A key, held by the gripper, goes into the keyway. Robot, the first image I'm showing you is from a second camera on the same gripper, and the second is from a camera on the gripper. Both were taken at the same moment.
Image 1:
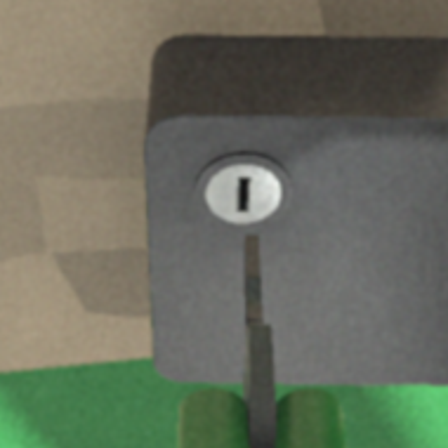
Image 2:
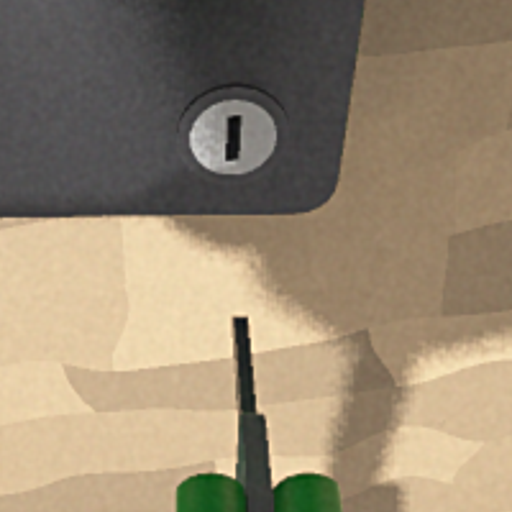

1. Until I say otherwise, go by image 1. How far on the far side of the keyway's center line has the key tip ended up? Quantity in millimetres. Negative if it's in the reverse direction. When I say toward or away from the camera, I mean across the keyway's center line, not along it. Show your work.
Image 1: tip at [251, 240], keyway at [243, 194]
Image 2: tip at [238, 321], keyway at [233, 138]
Let g be the gap along the axis, d the offset away from image 1's camera, and s the offset to the right in image 1
s ≈ 1.2 mm
In image 1 it looks 7.4 mm out along the axis: 0.63 g + 0.77 d = 7.4
In image 2 it looks 28.2 mm out along the axis: 0.56 g - 0.83 d - 0.04 s = 28.2
Solving: g = 29.2 mm, d = -14.3 mm
So: -14.3
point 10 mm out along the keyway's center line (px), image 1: [244, 228]
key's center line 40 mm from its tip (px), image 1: [258, 441]
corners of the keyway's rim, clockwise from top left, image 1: [238, 176], [250, 176], [248, 211], [236, 211]
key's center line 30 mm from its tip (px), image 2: [251, 472]
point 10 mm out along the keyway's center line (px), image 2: [236, 174]
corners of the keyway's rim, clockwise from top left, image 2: [226, 115], [241, 115], [239, 160], [225, 160]
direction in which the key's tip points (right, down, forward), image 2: [-0.02, -0.76, 0.65]
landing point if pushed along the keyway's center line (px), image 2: [229, 207]
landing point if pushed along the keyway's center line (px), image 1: [247, 133]
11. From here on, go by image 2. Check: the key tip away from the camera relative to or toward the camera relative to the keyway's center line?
away
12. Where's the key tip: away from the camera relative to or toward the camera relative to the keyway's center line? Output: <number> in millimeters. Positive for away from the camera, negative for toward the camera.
14.4
